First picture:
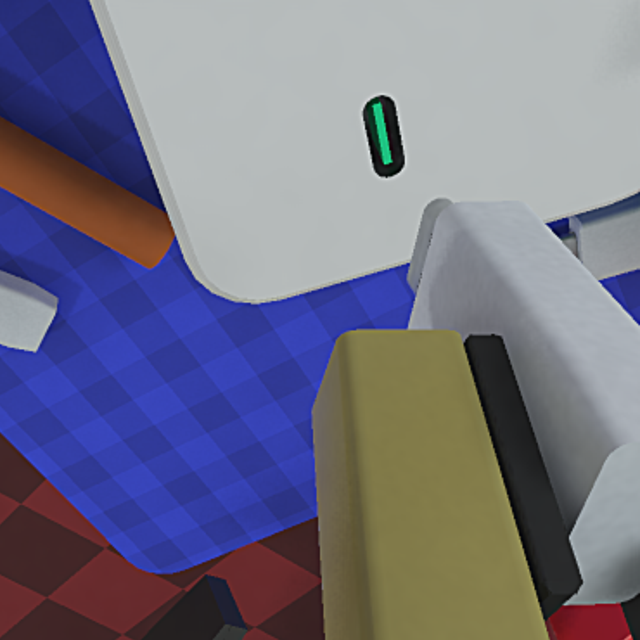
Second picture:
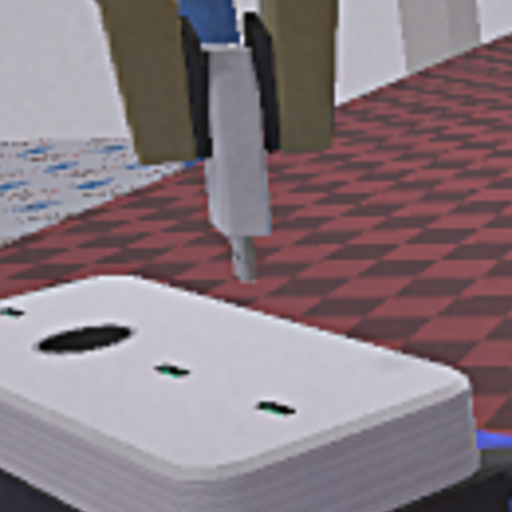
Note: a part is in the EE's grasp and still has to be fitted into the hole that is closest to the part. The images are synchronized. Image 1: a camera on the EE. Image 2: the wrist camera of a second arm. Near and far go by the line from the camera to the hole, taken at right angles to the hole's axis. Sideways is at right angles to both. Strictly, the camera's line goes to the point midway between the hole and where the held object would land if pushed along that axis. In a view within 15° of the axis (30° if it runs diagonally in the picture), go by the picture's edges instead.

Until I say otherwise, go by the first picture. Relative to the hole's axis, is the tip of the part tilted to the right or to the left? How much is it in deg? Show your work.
Tip at (428, 243)
30 mm back along its center line: (603, 497)
If it were straight, that would be at (555, 509)
The difference has a component of 49.0 px to the right
At about 19.2 px/mm, that's 49.0 / 19.2 = 2.6 mm
Its rear end leans asin(2.6 / 30) = 5° that way, so its tip points to the left
Answer: Left, 5 deg
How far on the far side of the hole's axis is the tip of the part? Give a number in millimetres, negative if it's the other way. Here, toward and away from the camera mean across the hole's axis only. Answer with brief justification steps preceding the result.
The first picture: tip at (428, 243), hole at (384, 137)
The second picture: tip at (246, 276), hole at (274, 408)
Let g be the gap along the axis, d the offset away from the first picture's camera, and s the offset to the right in the first picture
s ≈ -0.4 mm
In the first picture it looks 9.3 mm out along the axis: 0.47 g + 0.88 d = 9.3
In the second picture it looks 19.8 mm out along the axis: 0.95 g - 0.24 d + 0.21 s = 19.8
Solving: g = 20.8 mm, d = -0.5 mm
Answer: -0.5
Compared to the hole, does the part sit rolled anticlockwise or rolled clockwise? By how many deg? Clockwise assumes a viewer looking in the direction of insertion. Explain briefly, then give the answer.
Across its tip, its midline runs from (413, 243) to (443, 242)
Matched to the hole, that would run from (413, 248) to (444, 237)
So it's rolled about 21° clockwise
Answer: Clockwise, 21 deg
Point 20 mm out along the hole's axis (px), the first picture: (433, 240)
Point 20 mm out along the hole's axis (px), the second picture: (251, 281)
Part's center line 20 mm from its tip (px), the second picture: (232, 138)
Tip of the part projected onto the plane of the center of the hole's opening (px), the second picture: (270, 408)
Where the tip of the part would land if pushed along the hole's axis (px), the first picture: (378, 135)
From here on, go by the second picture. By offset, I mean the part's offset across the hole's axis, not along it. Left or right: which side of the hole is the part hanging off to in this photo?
left
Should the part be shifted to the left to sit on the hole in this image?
No
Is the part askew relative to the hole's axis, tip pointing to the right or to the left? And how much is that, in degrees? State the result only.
Left, 4 deg
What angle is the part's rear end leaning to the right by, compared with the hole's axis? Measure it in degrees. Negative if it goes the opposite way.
4
